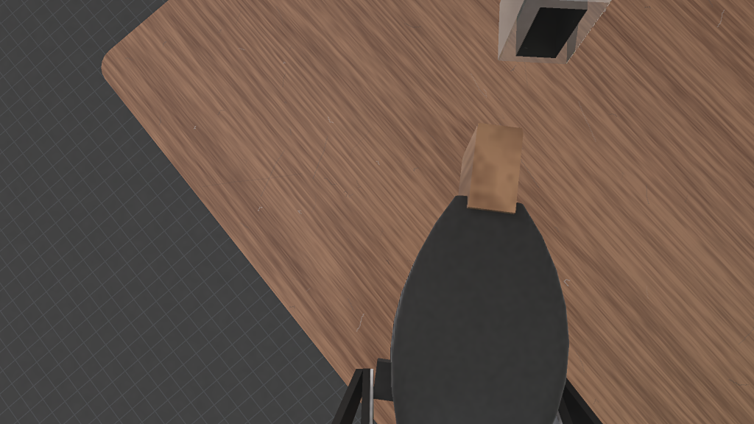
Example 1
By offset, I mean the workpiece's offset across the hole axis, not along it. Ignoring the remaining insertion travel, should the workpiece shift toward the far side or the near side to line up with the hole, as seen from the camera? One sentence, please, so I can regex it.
It should shift toward the far side.
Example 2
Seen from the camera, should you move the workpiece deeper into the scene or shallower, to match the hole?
Deeper
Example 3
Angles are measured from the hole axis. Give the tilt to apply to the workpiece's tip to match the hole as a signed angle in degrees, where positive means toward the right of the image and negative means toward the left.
-4.0°
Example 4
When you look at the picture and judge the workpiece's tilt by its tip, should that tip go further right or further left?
The tip should go further left.
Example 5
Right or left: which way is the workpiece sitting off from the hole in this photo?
left
